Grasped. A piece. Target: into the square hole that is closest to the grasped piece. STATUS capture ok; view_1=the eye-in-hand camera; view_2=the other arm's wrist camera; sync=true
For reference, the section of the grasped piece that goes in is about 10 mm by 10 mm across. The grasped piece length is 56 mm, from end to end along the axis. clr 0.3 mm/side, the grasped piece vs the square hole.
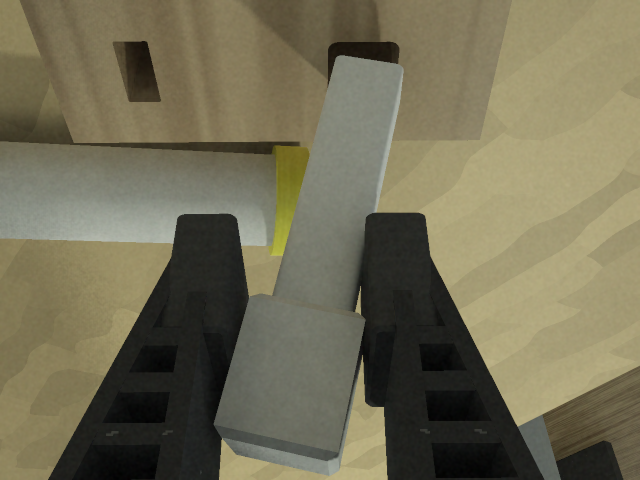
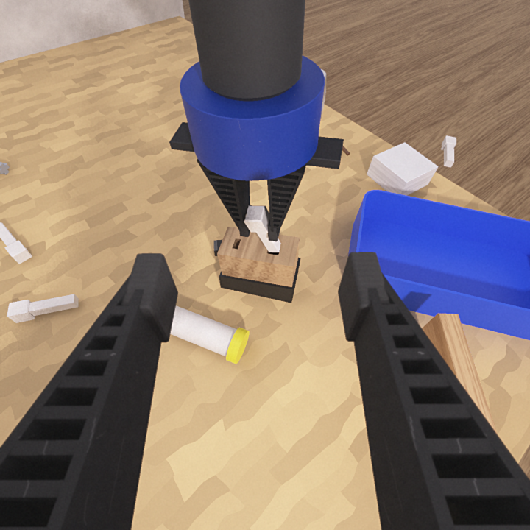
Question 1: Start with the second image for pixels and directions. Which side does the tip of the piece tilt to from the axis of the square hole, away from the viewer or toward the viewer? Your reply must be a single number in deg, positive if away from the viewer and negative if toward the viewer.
10
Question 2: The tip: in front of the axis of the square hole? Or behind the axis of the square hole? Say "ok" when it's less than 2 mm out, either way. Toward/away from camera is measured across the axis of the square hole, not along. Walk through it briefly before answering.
The second image: tip at [274, 247], square hole at [273, 249]
The first image: tip at [368, 81], square hole at [362, 71]
Let g be the gap along the axis, d the offset away from the second image's camera, and s the offset to the right in the second image
s ≈ 0.8 mm
In the second image it looks 2.2 mm out along the axis: 0.61 g + 0.79 d = 2.2
In the first image it looks 1.6 mm out along the axis: 0.62 g - 0.78 d - 0.1 s = 1.6
Solving: g = 3.2 mm, d = 0.4 mm
Answer: ok
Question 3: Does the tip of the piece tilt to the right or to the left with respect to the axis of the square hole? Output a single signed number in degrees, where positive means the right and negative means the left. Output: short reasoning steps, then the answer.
Tip at [274, 247]
50 mm back along its center line: [256, 217]
If it were straight, that would be at [274, 206]
The difference has a component of 17.5 px to the left
At about 1.32 px/mm, that's 17.5 / 1.32 = 13.3 mm
Its back end leans asin(13.3 / 50) = 15° that way, so its tip points to the right
Answer: 15
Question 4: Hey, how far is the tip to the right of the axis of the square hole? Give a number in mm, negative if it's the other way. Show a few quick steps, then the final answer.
Tip at [274, 247], square hole at [273, 249]
Gap along the axis ≈ 3.1 mm
Pushed straight in, it lands at [274, 249]
Its miss has a component of 0.9 px to the right
Scale that way ≈ 1.12 px/mm
Offset = 0.9 / 1.12 = 0.8 mm
Answer: 0.8
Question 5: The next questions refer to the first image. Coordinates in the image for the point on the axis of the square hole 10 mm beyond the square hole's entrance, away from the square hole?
[365, 115]
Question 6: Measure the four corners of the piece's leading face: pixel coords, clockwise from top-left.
[335, 54], [404, 64], [399, 107], [336, 96]
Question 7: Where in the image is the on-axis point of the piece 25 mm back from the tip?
[333, 228]
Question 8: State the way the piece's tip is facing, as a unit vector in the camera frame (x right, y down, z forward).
[0.22, -0.88, 0.41]
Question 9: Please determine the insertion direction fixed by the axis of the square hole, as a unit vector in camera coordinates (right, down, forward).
[0.00, -0.78, 0.62]
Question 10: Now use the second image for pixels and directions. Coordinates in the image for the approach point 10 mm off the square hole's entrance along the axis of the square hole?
[273, 242]
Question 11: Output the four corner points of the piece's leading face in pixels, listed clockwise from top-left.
[270, 242], [281, 242], [279, 252], [268, 252]
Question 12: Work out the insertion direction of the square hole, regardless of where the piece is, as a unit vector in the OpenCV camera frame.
[0.03, 0.58, 0.82]
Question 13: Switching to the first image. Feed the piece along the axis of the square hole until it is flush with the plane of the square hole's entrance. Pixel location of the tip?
[367, 68]
